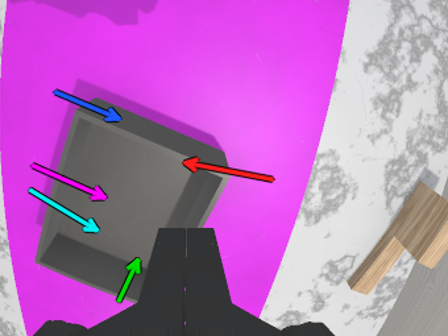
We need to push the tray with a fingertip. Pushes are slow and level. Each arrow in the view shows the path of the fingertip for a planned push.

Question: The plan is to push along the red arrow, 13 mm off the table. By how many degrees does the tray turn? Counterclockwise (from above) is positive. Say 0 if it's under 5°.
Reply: 24
